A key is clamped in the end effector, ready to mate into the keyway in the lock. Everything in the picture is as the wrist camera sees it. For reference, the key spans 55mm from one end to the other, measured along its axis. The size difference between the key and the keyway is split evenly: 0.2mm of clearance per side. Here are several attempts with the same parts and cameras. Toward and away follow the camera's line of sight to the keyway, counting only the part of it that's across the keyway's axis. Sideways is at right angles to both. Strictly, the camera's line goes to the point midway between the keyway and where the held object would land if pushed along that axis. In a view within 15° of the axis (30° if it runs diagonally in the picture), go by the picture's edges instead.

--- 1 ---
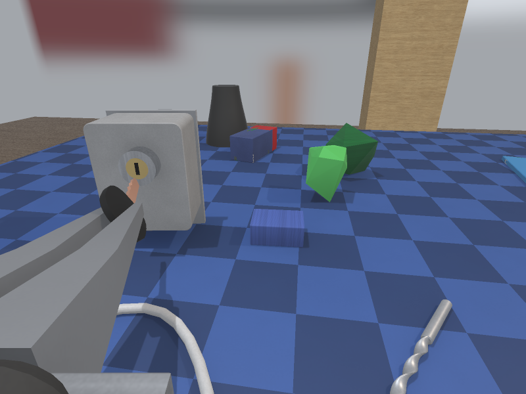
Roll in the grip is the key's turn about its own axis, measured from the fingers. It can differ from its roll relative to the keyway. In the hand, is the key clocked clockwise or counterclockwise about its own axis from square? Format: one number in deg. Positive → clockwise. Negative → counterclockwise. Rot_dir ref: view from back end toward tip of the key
-28
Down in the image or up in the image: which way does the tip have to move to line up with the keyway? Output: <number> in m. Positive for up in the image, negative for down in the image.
+0.0048
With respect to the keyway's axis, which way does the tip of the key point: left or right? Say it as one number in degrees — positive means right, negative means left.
-15
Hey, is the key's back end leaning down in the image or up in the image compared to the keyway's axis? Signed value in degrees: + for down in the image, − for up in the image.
0
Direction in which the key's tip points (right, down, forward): [-0.26, -0.40, 0.88]

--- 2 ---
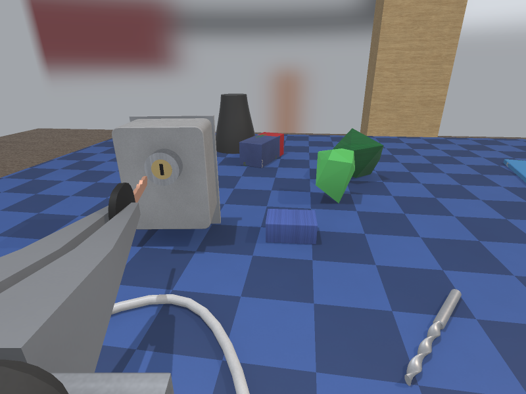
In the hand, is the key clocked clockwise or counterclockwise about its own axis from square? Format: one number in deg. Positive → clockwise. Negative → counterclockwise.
0
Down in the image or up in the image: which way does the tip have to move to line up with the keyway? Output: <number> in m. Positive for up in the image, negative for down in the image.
-0.0001
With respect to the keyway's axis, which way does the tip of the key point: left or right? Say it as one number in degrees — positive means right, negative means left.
-6
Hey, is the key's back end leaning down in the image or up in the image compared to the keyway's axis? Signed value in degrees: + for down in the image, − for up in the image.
+3
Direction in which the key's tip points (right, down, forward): [-0.11, -0.44, 0.89]

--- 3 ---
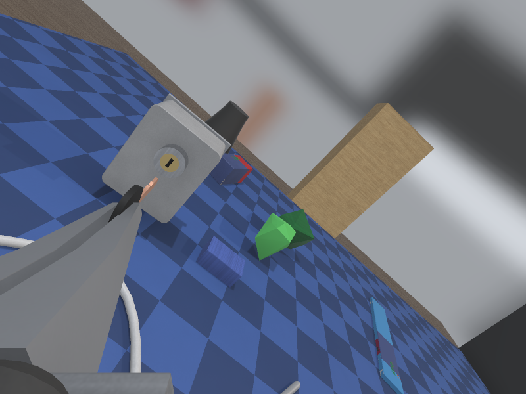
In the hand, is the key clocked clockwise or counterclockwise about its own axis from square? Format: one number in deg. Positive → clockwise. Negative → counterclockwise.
+28
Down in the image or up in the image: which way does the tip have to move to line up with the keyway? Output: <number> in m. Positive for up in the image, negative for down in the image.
+0.0002
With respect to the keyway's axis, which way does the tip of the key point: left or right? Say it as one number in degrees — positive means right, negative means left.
+3
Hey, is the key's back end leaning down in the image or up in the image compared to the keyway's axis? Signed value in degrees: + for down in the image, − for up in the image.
+2
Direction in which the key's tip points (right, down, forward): [0.04, -0.41, 0.91]

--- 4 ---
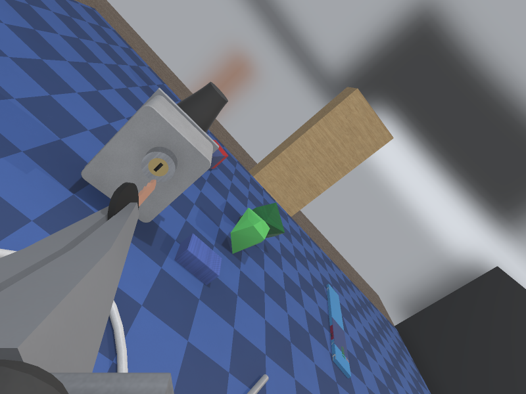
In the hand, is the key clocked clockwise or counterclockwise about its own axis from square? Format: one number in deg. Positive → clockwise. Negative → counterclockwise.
+7
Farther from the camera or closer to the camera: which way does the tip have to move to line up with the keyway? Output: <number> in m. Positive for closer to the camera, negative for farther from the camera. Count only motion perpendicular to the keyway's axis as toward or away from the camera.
-0.0035
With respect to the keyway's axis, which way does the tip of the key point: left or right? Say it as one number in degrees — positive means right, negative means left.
+7
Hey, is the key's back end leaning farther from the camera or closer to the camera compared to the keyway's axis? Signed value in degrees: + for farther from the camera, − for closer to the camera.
-2
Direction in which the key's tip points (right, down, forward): [0.00, -0.38, 0.92]

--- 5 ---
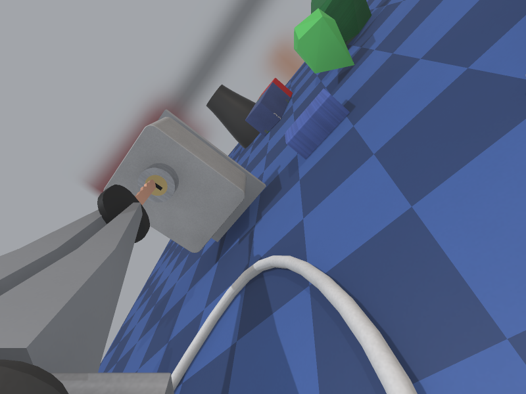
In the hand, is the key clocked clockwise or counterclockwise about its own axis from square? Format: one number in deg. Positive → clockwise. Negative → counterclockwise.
-30
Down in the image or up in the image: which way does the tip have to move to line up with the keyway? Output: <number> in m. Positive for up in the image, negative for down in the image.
-0.0028
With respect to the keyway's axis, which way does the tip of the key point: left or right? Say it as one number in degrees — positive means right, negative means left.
-2
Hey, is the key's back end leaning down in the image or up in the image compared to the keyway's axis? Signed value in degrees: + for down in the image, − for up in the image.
0
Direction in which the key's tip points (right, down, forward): [-0.04, -0.38, 0.92]

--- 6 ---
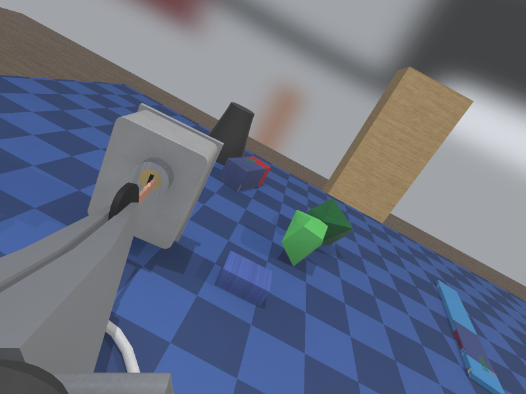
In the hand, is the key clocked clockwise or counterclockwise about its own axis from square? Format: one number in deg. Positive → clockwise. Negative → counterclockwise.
+13
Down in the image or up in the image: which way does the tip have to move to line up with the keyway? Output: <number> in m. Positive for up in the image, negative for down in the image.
+0.0006
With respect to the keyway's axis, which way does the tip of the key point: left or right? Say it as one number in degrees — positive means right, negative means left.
-2
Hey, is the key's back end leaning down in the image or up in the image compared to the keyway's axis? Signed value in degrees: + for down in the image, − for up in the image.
+1
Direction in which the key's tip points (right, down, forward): [0.00, -0.38, 0.92]
